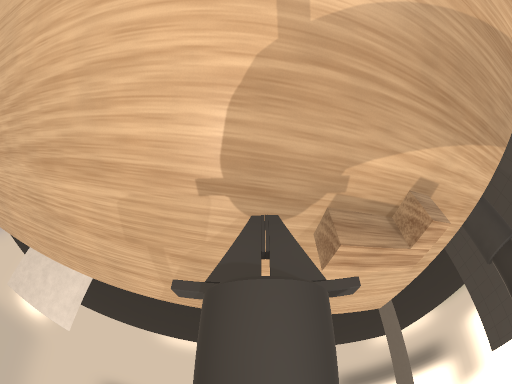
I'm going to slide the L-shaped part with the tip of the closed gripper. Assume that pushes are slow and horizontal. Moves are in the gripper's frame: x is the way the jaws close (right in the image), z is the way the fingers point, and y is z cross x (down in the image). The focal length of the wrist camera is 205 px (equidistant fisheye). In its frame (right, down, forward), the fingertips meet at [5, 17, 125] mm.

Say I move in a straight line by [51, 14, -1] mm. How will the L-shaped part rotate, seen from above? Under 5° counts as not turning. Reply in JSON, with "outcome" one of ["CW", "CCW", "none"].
{"outcome": "none"}
